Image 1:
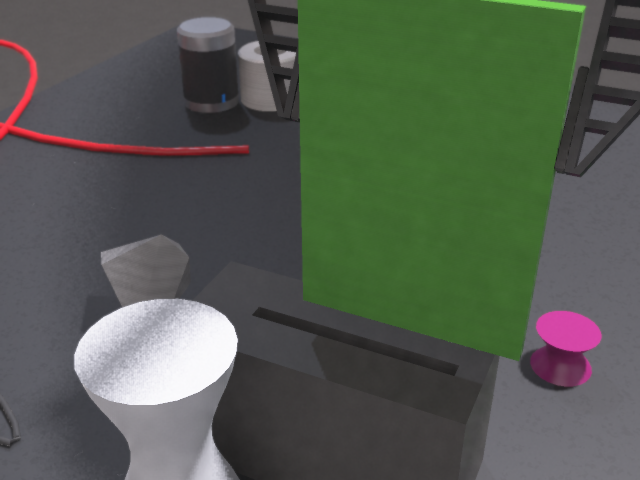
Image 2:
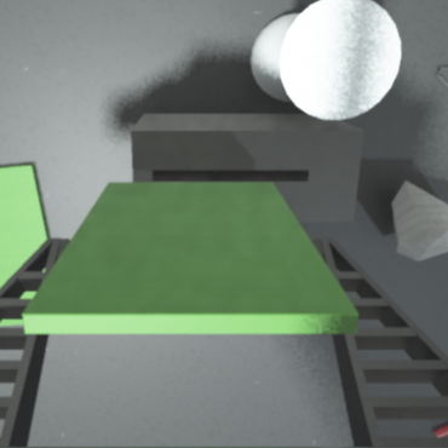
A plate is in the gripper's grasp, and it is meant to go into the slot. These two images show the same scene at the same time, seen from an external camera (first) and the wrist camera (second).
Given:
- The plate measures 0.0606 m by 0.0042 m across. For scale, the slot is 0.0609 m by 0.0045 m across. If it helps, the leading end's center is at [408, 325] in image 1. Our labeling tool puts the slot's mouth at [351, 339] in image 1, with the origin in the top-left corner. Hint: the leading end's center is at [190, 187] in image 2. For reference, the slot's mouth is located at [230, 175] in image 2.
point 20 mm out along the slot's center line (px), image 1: [352, 281]
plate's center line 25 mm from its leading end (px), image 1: [413, 247]
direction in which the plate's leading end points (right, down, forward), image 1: [0.00, 0.84, 0.55]
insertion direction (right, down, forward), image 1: [0.00, 0.84, 0.55]
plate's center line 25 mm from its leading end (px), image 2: [190, 209]
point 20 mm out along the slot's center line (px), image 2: [235, 190]
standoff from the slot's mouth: 8.8 mm
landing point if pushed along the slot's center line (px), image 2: [190, 181]
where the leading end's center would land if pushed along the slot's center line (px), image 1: [406, 350]
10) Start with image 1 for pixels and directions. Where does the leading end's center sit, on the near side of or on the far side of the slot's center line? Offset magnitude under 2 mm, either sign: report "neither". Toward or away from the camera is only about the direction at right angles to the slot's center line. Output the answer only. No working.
near side
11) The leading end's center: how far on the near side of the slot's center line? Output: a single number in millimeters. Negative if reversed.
3.1
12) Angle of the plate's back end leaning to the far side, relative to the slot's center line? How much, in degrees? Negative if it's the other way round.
0
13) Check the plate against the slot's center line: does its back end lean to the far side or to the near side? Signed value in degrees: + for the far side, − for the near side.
0
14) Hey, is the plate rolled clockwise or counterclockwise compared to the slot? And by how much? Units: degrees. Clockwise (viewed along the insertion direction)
0°
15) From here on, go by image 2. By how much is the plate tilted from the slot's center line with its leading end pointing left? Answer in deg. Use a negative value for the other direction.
0
